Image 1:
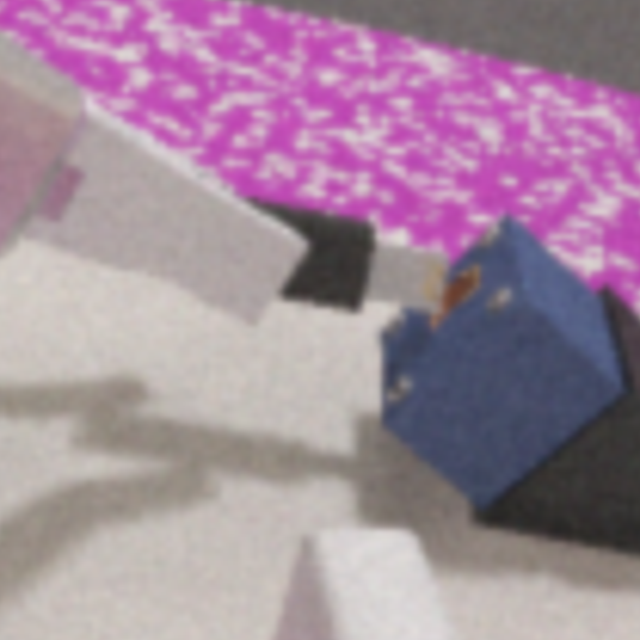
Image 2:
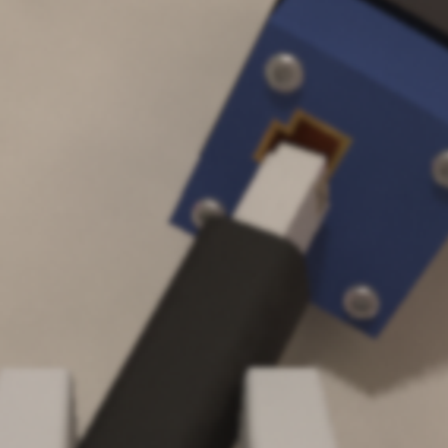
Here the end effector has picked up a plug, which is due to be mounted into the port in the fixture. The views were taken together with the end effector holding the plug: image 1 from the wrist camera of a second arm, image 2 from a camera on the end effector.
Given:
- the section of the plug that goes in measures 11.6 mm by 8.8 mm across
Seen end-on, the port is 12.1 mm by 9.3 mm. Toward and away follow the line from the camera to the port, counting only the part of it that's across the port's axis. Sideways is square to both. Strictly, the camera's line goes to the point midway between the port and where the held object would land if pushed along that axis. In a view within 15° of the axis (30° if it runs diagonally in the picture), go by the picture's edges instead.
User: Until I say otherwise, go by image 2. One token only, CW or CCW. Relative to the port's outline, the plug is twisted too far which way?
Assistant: CCW
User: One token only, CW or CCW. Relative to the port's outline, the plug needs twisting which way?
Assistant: CW
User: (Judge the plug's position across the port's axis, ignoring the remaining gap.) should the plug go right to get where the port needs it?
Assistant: no
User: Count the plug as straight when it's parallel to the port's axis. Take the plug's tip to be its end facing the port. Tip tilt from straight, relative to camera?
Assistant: 32° toward the camera.
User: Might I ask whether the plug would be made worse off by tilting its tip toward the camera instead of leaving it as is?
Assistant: Yes
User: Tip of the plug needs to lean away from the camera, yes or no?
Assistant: Yes
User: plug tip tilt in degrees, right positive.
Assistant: 2
